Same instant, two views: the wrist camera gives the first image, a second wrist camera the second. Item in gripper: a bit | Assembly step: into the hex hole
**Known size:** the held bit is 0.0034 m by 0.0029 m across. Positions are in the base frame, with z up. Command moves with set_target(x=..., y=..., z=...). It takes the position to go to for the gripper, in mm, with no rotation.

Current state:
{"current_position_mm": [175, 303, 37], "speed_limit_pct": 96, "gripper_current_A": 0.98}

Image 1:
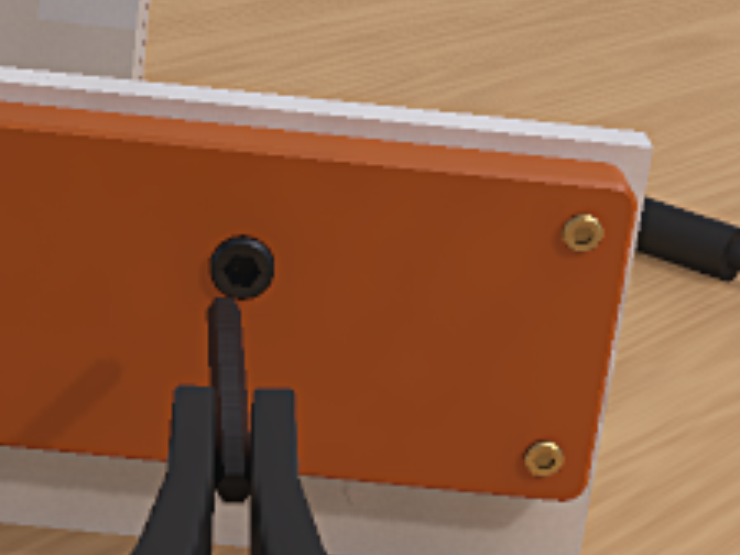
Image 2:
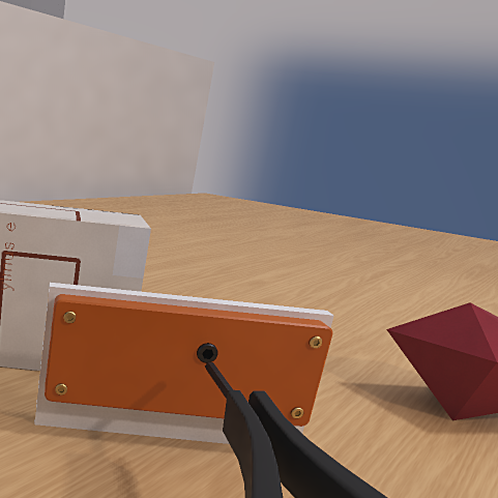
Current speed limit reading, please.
96%
